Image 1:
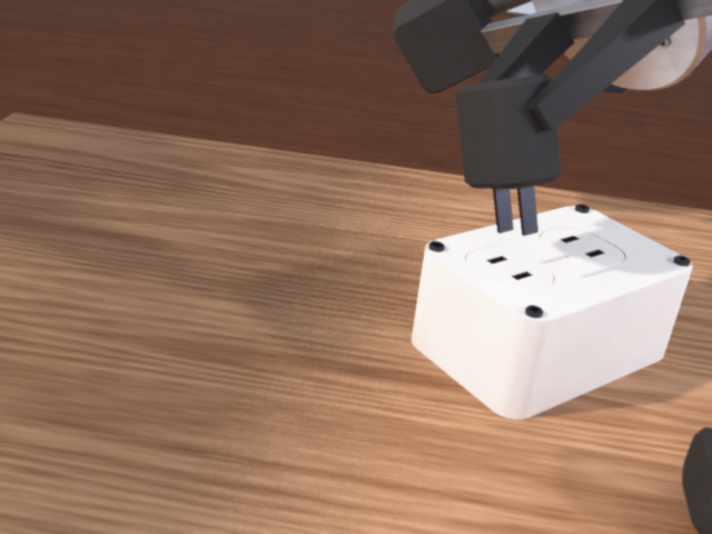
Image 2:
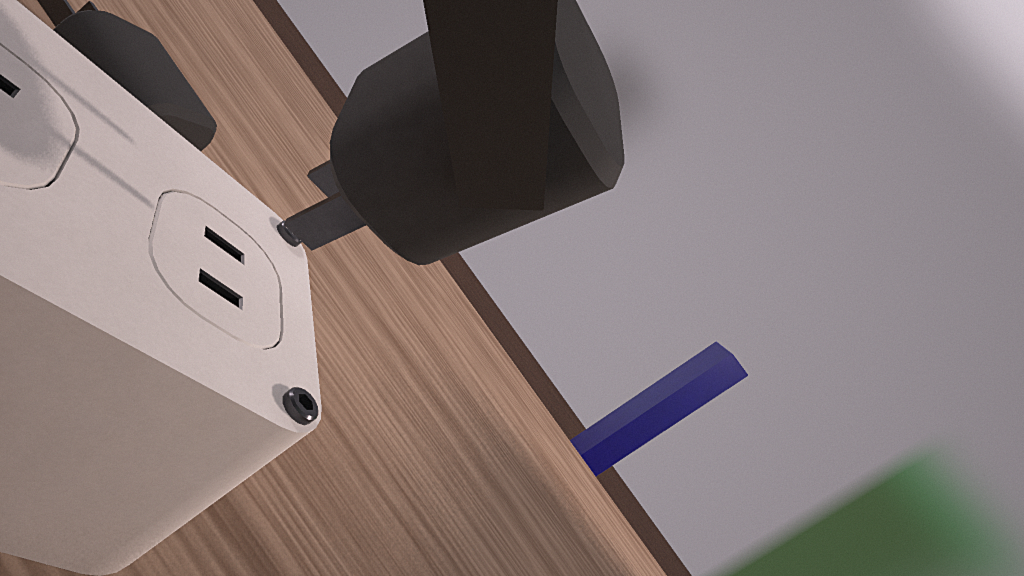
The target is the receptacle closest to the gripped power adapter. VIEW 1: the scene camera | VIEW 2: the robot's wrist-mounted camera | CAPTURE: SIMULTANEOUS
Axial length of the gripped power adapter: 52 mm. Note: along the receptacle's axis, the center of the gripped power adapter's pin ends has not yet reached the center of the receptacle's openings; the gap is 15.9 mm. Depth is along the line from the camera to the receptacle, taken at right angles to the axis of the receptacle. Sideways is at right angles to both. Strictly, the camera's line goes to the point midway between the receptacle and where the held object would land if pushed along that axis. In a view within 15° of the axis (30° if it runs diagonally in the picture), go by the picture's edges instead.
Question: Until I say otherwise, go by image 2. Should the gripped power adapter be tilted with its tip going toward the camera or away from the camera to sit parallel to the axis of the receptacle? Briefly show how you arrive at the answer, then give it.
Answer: If it were straight, the gripped power adapter would be seen about 72° from end-on
It's seen about 52° from end-on
Its tail end leans 72 - 52 = 20° toward the camera, so its tip points away from the camera
Answer: toward
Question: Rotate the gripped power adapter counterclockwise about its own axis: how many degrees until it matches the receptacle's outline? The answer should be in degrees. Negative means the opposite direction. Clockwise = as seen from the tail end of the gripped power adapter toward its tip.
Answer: 4
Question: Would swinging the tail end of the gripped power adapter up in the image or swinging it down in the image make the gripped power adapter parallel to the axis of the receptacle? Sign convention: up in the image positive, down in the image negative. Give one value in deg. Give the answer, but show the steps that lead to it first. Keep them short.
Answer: Tip at (308, 210)
50 mm back along its center line: (578, 74)
If it were straight, that would be at (550, 16)
The difference has a component of 56.7 px down in the image
At about 7.12 px/mm, that's 56.7 / 7.12 = 8.0 mm
Its tail end leans asin(8.0 / 50) = 9° that way, so its tip points up in the image
Answer: 9
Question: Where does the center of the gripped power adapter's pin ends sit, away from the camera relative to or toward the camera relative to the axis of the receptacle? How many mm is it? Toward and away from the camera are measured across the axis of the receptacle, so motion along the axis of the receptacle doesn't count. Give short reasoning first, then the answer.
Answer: Image 2: tip at (308, 210), receptacle at (223, 266)
Image 1: tip at (517, 233), receptacle at (509, 267)
Let g be the gap along the axis, d the offset away from image 2's camera, and s the offset downward in image 2
s ≈ 1.6 mm
In image 2 it looks 16.1 mm out along the axis: 0.89 g + 0.45 d = 16.1
In image 1 it looks 12.1 mm out along the axis: 0.89 g - 0.41 d - 0.2 s = 12.1
Solving: g = 15.9 mm, d = 4.3 mm
Answer: 4.3 mm away
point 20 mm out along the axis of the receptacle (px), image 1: (519, 217)
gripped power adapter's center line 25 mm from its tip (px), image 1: (510, 160)
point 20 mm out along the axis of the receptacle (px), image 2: (315, 192)
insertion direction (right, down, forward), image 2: [-0.80, 0.58, 0.15]
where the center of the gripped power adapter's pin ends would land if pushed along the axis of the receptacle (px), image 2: (239, 266)
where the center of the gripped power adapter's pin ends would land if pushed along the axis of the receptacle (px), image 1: (509, 273)
